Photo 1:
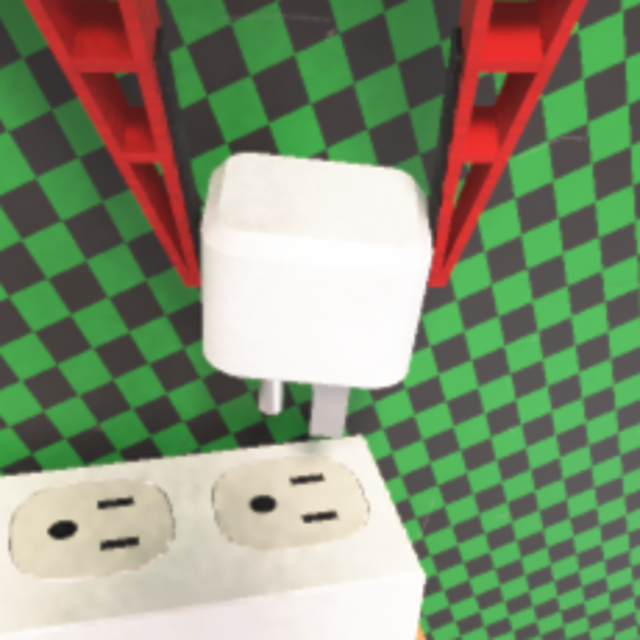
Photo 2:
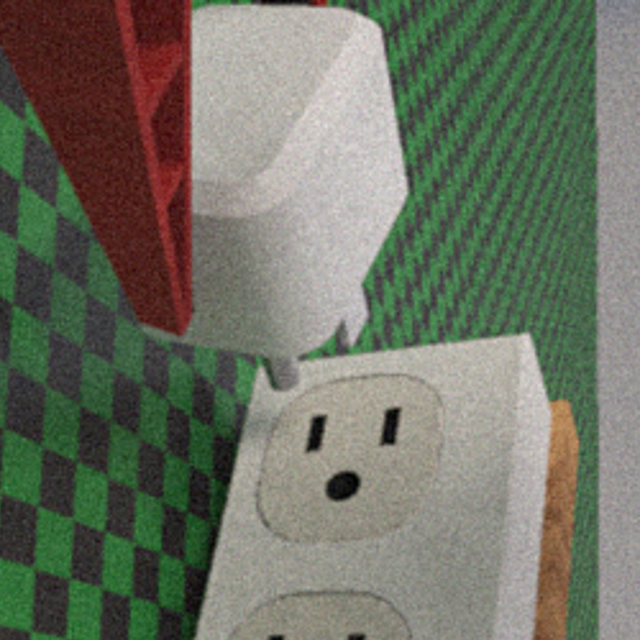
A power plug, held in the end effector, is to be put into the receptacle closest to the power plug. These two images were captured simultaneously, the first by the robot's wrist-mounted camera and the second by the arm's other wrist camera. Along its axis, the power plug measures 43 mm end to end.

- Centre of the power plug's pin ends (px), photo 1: (300, 410)
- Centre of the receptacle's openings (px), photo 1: (290, 500)
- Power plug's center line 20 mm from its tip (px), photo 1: (308, 323)
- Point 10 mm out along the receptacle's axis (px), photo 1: (290, 463)
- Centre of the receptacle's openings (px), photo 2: (348, 455)
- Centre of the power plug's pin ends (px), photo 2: (302, 351)
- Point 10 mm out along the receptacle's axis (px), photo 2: (328, 417)
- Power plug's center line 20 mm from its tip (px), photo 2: (269, 244)
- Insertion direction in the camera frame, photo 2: [0.37, 0.48, 0.79]
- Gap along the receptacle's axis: 22.6 mm
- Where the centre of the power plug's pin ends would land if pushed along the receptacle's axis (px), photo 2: (349, 445)
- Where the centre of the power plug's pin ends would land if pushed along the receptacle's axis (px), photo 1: (299, 499)
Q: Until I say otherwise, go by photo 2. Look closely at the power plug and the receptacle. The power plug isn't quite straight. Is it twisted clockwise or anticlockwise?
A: clockwise
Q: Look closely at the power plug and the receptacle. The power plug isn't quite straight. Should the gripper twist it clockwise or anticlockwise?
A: anticlockwise
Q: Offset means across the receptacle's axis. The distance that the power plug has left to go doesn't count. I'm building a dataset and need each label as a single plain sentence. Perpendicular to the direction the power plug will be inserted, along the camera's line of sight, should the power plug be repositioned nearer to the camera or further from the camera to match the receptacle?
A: It should be repositioned nearer to the camera.
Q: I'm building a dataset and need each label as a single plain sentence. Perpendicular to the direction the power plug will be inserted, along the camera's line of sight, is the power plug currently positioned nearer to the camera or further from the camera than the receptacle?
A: It is positioned further from the camera.
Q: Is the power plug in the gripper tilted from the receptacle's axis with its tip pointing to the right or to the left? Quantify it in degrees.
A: Left, 7.5°
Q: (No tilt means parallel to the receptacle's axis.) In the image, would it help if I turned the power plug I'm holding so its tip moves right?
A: Yes
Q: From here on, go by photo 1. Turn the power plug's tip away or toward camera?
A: toward
